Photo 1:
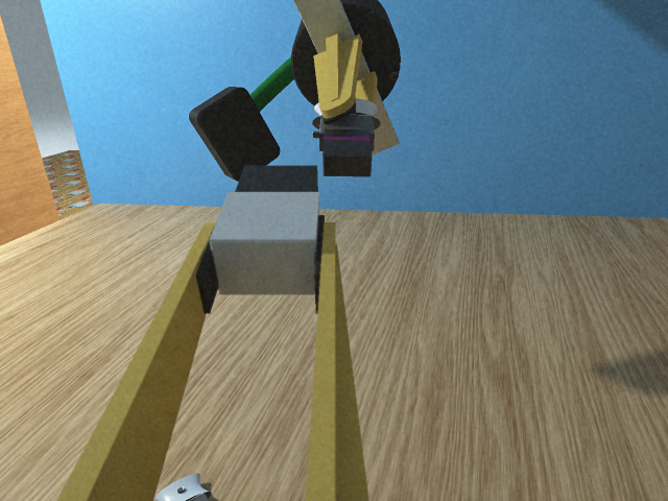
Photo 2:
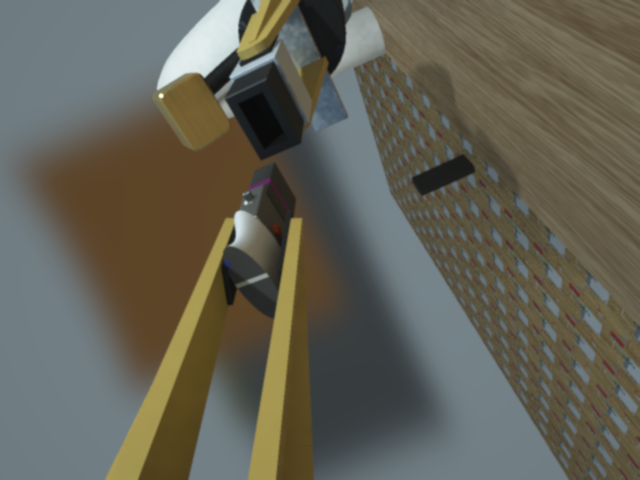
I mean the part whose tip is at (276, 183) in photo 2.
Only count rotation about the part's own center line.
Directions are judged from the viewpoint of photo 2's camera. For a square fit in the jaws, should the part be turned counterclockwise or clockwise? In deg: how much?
Clockwise, 25.1 deg
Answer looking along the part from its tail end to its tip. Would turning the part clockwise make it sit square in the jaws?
Yes
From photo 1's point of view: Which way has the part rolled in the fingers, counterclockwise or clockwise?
Clockwise
